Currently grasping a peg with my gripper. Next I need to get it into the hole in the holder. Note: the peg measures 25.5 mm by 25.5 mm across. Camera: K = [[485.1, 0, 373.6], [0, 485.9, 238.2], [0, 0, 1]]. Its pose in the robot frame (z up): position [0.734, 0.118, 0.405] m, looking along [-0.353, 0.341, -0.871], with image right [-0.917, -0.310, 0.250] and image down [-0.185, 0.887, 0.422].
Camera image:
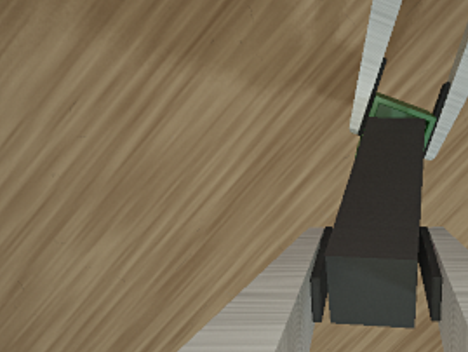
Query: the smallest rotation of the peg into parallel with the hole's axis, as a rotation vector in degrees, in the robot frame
[15, -1, -4]
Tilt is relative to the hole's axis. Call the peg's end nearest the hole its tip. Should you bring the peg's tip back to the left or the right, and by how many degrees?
The left, 6°
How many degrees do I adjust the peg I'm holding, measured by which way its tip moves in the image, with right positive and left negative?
-6°
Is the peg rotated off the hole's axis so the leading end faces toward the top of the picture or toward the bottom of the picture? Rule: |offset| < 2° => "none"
up
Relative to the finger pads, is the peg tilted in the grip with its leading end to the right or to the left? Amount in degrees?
right, 6°
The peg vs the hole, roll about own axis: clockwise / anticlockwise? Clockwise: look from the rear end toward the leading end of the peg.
anticlockwise
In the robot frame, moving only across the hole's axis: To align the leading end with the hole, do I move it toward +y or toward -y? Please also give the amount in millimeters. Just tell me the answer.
0 mm
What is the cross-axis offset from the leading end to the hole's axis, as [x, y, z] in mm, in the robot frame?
[-0.1, -0.1, 0.0]
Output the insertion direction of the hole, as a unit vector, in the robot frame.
[-0.27, 0.01, -0.96]
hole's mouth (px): [395, 138]
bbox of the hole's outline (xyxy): [361, 103, 429, 171]
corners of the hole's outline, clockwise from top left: [379, 103], [429, 121], [410, 171], [361, 154]
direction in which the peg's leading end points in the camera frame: [0.11, -0.57, 0.82]
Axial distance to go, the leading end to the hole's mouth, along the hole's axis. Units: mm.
Hard to tell from nearly end-on: roughly 8 to 33 mm. A side view would settle it.
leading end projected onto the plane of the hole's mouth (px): [395, 138]
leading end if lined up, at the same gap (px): [396, 144]
